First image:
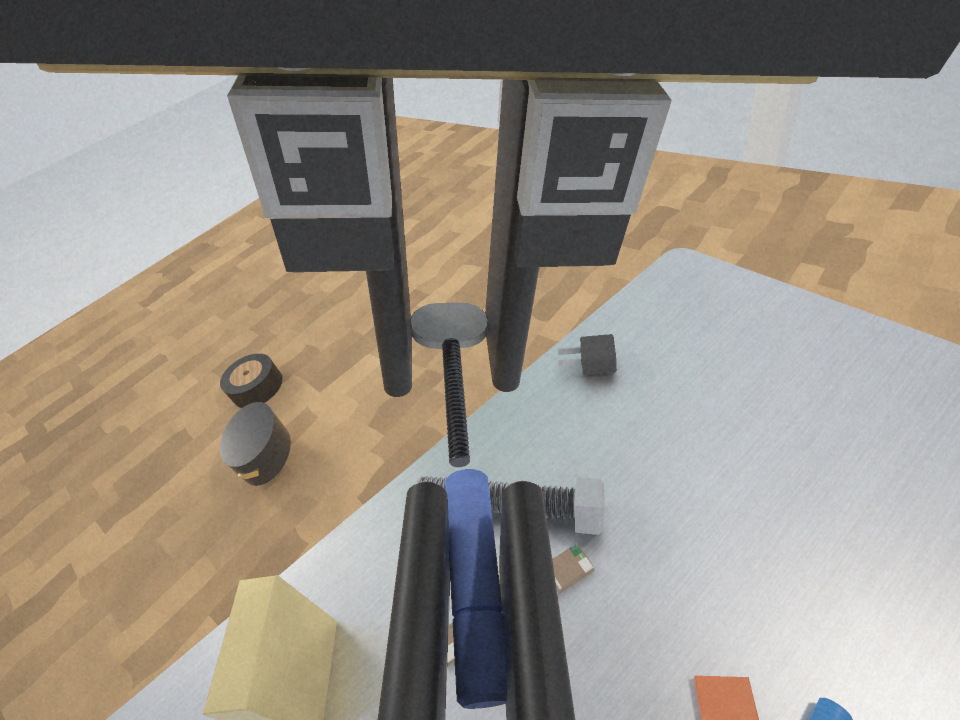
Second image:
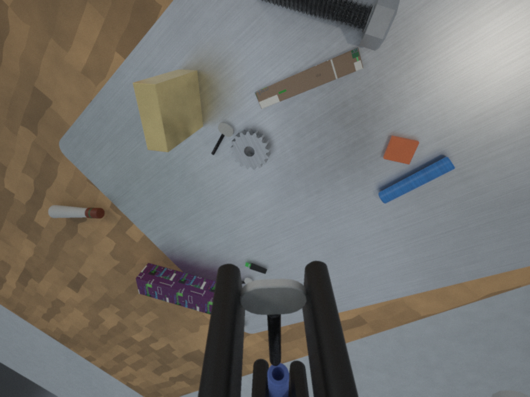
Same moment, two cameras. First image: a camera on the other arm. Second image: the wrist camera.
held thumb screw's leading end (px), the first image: [459, 462]
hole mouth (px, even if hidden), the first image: [466, 478]
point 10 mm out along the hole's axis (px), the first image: [462, 429]
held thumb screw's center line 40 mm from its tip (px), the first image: [448, 309]
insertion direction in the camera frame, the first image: [0.09, 0.76, -0.65]
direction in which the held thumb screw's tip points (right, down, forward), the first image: [0.09, 0.76, -0.65]
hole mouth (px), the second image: [278, 373]
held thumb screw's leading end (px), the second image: [275, 360]
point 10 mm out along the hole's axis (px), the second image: [277, 359]
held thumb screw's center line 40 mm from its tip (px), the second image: [273, 286]
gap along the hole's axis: 4.4 mm
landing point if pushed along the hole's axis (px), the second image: [275, 366]
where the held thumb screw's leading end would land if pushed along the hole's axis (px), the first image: [461, 485]
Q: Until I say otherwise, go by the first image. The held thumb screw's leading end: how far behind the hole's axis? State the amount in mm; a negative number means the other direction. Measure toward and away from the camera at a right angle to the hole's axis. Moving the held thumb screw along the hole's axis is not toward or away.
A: 2.3
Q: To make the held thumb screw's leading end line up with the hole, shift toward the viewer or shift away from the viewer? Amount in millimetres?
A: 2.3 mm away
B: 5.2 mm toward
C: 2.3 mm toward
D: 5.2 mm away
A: C
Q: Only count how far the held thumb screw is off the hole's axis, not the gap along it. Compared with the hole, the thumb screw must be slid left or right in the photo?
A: Right
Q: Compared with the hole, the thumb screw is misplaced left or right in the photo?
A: Left
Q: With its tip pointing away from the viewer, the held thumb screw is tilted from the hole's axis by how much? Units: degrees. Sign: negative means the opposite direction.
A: 0
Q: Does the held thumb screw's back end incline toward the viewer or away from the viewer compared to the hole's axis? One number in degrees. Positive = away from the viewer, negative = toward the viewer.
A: 0
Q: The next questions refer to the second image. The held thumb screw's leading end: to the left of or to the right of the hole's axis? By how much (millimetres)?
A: left, 0.8 mm
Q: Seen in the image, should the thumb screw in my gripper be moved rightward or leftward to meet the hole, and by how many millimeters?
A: Rightward, 0.8 mm
